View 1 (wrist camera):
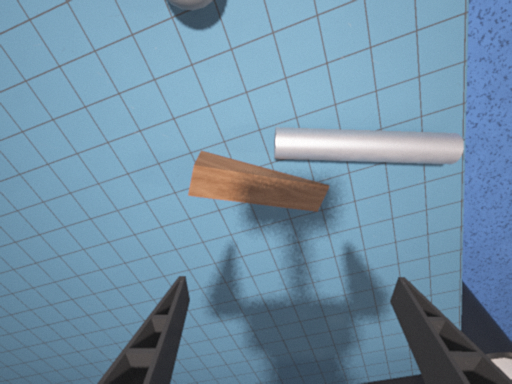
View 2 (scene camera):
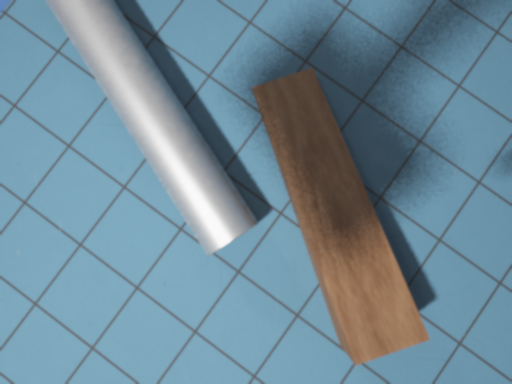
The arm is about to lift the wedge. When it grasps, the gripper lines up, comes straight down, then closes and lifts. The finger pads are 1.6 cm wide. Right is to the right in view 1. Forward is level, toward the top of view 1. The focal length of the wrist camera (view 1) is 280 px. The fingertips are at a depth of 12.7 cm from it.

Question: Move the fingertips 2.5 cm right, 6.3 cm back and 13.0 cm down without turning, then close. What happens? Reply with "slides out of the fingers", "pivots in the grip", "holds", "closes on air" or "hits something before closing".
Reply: closes on air
